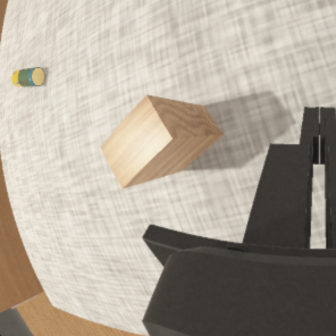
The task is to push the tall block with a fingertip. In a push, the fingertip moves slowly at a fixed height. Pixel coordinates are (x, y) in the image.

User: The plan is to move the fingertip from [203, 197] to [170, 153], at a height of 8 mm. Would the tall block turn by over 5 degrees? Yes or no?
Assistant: Yes
